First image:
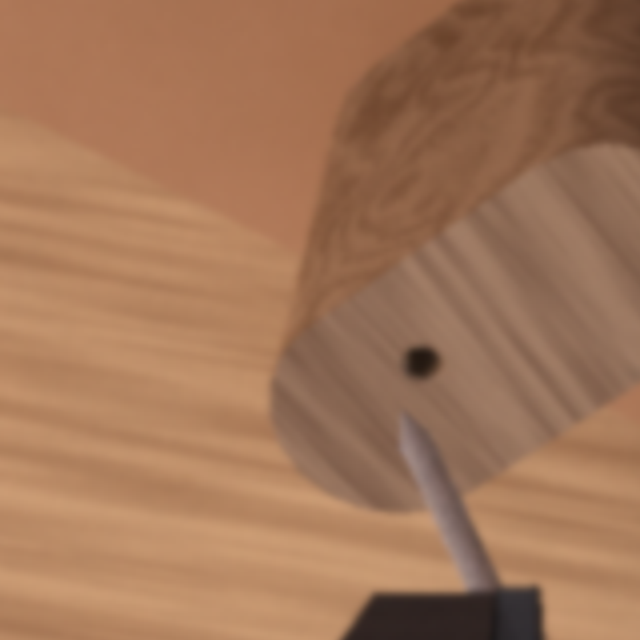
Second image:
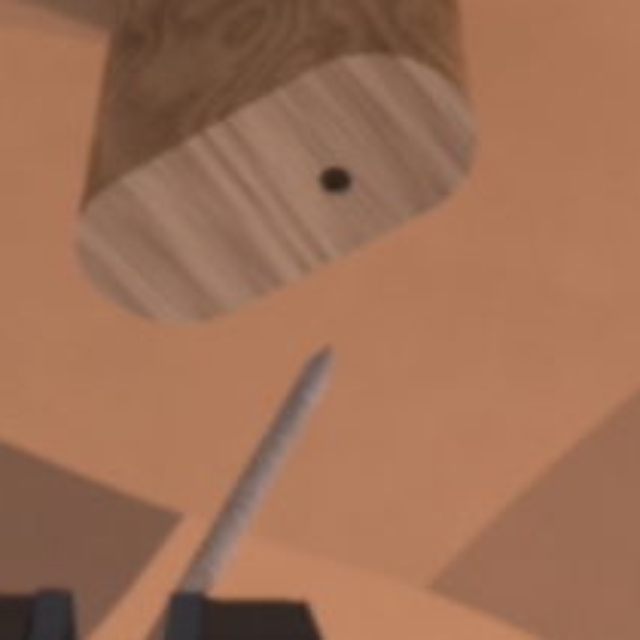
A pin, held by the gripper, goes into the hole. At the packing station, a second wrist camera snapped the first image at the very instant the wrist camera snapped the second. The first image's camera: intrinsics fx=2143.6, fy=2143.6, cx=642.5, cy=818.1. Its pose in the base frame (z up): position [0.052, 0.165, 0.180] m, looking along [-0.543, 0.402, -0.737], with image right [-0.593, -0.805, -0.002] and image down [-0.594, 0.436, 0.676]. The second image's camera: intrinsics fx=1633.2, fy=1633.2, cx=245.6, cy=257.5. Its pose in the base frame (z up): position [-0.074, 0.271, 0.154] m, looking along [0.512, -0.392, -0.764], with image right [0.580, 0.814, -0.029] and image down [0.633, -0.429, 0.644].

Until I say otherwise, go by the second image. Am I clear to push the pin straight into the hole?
No. Swing the pin's rear end 20 degrees right and 6 degrees to the far side, pivoting on its tip. Shift the pin 0.5 mm right and 5.1 mm to the near side. Then slide it straight in.
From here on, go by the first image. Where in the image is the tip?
(403, 412)
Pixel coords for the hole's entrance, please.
(423, 364)
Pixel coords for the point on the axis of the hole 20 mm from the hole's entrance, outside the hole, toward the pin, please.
(399, 524)
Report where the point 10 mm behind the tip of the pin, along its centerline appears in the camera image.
(445, 503)
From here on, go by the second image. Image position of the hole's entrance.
(334, 182)
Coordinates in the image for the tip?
(331, 345)
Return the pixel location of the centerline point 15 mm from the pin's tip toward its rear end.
(263, 464)
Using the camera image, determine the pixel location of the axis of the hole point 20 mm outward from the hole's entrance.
(337, 344)
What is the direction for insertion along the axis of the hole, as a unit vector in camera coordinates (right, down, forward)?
[0.03, -0.64, 0.76]
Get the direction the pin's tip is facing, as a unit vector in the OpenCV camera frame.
[0.37, -0.53, 0.76]
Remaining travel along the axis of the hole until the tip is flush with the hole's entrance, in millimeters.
14.7 mm
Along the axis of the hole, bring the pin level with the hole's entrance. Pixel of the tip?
(329, 229)
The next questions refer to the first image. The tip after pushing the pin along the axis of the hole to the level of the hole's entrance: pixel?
(420, 300)
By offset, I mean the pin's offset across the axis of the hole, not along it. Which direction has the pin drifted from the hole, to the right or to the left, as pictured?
It has drifted to the left.
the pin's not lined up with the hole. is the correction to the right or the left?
to the right
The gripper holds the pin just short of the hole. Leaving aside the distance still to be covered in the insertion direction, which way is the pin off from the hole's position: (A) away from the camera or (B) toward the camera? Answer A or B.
B
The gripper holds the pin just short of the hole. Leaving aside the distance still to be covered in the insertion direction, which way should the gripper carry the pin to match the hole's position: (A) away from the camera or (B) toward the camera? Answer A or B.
A
